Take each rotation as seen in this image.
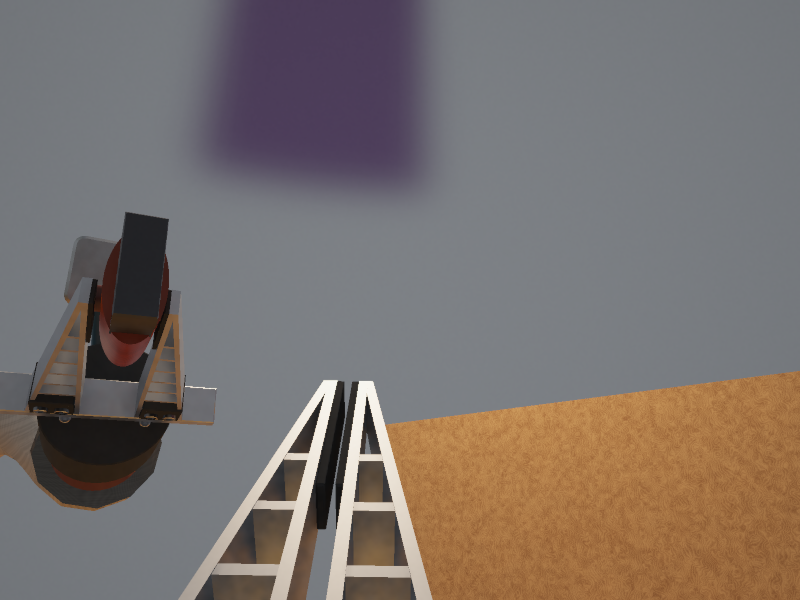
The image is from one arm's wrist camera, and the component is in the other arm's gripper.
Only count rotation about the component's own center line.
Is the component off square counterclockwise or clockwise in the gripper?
counterclockwise
